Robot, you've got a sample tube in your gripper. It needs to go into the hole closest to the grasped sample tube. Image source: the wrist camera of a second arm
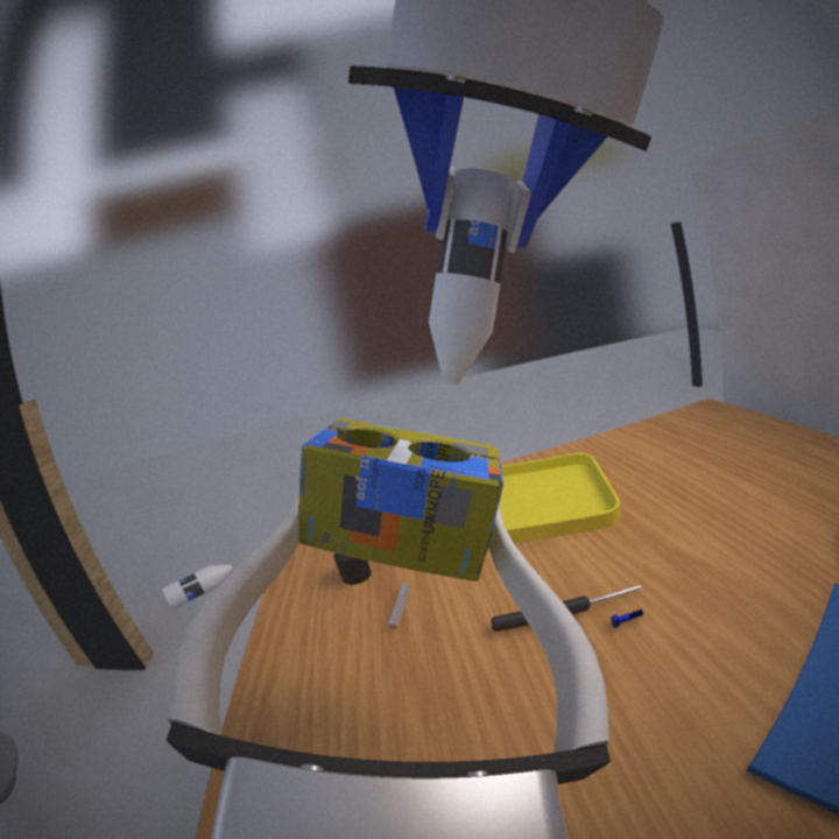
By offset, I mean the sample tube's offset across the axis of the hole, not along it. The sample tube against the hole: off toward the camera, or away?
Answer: toward the camera

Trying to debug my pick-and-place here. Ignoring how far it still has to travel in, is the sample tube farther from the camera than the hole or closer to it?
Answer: Closer

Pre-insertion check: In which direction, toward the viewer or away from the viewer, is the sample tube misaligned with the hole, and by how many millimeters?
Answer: Toward the viewer, 3 mm
